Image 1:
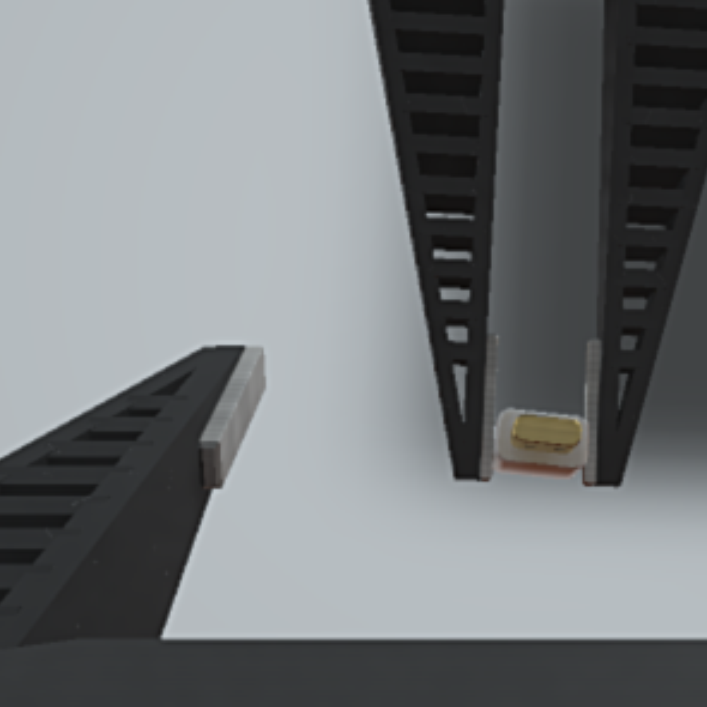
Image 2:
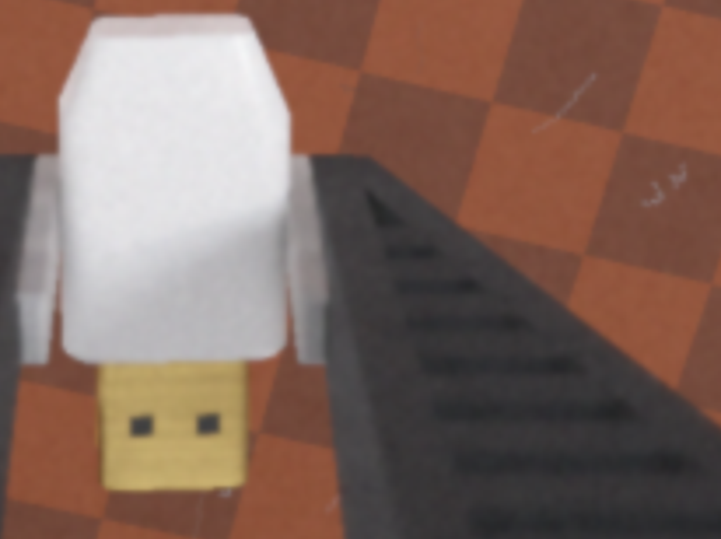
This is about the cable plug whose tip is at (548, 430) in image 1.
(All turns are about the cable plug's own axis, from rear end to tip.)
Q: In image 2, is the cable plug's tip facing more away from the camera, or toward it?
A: Away
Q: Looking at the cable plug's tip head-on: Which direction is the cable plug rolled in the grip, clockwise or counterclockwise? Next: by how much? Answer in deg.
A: Clockwise, 4°
